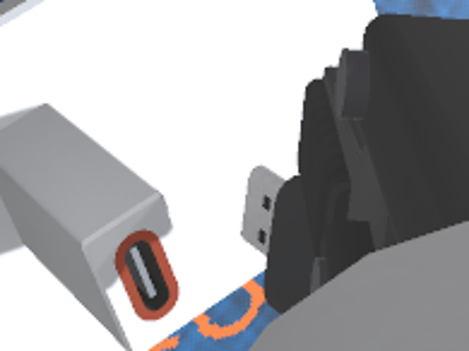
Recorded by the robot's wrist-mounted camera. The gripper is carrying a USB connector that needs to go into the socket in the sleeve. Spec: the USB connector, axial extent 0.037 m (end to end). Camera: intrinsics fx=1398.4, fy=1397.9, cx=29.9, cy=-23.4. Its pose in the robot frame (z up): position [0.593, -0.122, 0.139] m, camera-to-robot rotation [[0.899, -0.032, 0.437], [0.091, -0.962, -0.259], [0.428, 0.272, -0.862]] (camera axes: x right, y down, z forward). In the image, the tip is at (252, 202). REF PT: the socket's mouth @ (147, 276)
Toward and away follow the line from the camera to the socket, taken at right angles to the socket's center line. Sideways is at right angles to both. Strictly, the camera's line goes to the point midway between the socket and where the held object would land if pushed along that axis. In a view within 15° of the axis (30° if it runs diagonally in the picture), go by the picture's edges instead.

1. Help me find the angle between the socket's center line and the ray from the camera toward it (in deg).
42 degrees
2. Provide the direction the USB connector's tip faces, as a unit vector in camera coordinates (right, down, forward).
[-0.50, -0.32, 0.80]
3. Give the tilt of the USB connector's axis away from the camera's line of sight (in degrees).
49 degrees
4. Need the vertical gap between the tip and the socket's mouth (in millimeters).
5.4 mm
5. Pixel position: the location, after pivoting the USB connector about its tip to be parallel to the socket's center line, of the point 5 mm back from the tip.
(282, 223)
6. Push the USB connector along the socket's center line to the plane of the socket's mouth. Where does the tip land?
(222, 180)
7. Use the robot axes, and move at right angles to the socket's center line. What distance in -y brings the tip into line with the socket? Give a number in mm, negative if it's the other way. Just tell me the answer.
9.7
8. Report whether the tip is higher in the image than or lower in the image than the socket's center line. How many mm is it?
Higher, 12.3 mm
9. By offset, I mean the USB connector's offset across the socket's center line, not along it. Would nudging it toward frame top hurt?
Yes
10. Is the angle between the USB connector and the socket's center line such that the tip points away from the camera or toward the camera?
Toward
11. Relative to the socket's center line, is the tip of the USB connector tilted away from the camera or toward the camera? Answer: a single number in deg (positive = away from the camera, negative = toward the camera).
-6
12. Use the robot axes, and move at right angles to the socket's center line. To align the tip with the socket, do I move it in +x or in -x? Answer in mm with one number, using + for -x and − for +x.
7.6
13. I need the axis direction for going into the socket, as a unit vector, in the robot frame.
[0.00, 0.00, -1.00]
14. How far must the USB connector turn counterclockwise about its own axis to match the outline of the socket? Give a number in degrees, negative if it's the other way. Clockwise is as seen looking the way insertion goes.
25
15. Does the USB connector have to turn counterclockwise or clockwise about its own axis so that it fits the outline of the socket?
Counterclockwise
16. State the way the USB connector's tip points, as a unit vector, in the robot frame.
[-0.09, 0.05, -0.99]
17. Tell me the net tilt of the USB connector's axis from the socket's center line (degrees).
6 degrees
